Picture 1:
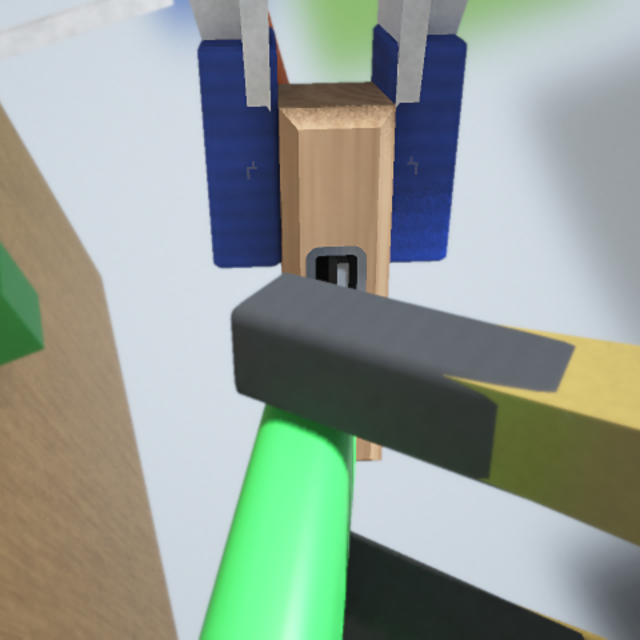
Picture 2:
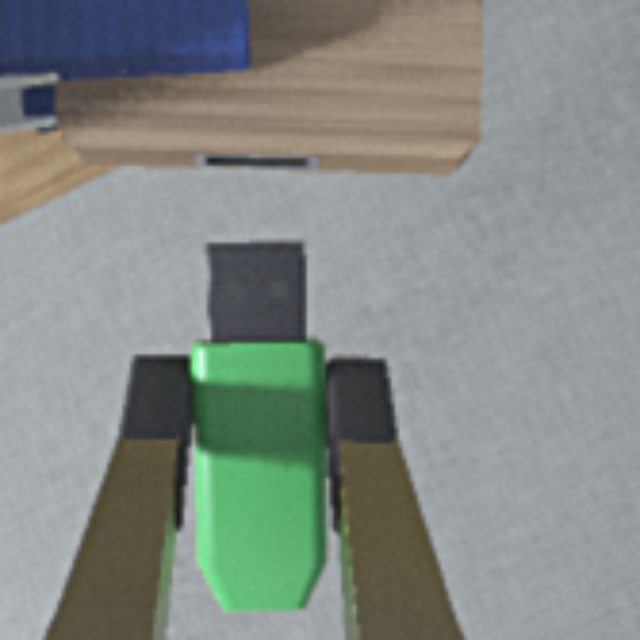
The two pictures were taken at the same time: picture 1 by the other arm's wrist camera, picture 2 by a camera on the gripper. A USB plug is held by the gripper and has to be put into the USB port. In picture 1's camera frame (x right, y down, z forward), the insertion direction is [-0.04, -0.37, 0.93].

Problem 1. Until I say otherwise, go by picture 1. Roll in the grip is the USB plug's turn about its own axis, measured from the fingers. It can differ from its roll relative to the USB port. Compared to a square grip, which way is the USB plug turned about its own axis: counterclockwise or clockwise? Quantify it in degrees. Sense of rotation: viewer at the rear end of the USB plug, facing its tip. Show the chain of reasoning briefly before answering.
Across its tip, its midline runs from (309, 341) to (350, 344)
Square in the fingers, that would run from (309, 341) to (350, 344)
So it's rolled about 0°
Answer: 0 degrees
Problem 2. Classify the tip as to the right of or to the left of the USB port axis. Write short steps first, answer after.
Tip at (329, 342), USB port at (336, 302)
Gap along the axis ≈ 9.4 mm
Pushed straight in, it lands at (322, 303)
Its miss has a component of 13.3 px left
Scale that way ≈ 8.2 px/mm
Offset = 13.3 / 8.2 = 1.6 mm
Answer: Left
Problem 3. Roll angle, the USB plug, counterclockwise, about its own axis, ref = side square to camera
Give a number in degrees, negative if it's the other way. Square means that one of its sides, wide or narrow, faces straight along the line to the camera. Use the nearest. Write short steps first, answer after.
Across its tip, its midline runs from (309, 341) to (350, 344)
Square to the camera, that would run from (309, 339) to (350, 346)
So it's rolled about 8° counterclockwise
Answer: 8
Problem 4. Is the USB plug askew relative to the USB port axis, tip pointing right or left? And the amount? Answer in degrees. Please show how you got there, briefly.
Tip at (329, 342)
30 mm back along its center line: (289, 583)
If it were straight, that would be at (371, 571)
The difference has a component of 83.7 px left
At about 14.66 px/mm, that's 83.7 / 14.66 = 5.7 mm
Its rear end leans asin(5.7 / 30) = 11° that way, so its tip points right
Answer: 11 degrees right
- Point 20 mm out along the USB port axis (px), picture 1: (357, 399)
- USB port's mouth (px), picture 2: (256, 161)
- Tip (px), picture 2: (255, 242)
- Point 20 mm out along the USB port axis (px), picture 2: (253, 327)
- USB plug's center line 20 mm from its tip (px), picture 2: (259, 405)
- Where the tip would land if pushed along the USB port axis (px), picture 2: (257, 164)
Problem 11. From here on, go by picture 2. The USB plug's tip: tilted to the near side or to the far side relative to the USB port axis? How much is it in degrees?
11 degrees to the near side
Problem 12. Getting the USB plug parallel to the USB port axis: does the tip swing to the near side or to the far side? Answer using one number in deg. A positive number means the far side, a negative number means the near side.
11
